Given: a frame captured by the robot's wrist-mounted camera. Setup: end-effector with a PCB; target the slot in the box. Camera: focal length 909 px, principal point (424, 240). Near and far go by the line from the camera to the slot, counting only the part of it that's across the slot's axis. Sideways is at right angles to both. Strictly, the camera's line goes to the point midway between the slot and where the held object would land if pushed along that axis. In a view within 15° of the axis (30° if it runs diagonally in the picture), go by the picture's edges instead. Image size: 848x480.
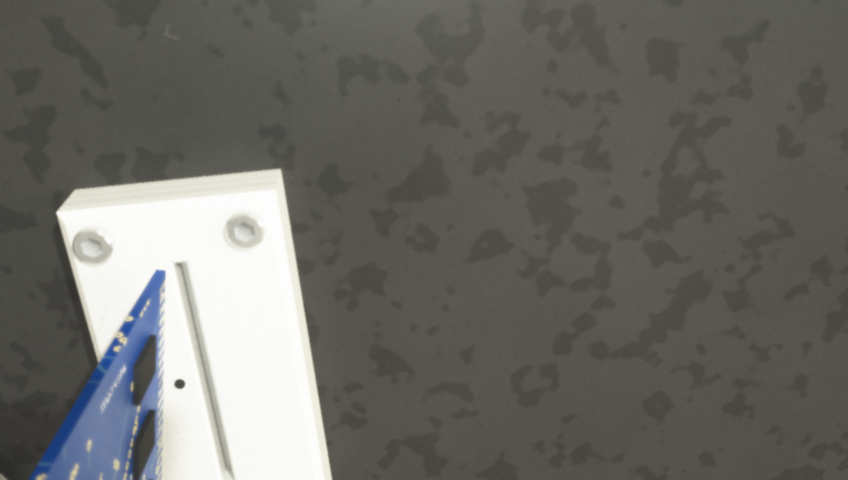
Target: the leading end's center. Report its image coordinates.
(159, 388)
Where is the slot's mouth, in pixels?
(205, 380)
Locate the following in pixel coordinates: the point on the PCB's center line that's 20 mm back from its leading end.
(127, 457)
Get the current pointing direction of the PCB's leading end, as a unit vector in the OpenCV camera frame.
[-0.02, -0.39, 0.92]
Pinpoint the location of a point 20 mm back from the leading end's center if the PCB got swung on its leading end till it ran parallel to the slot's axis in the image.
(131, 460)
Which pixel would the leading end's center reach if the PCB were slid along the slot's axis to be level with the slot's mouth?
(163, 377)
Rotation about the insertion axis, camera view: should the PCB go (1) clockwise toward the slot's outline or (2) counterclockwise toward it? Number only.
2
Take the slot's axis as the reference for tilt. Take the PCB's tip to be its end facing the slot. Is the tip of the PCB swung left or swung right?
It's swung right.
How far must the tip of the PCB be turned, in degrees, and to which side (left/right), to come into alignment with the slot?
2 degrees, left
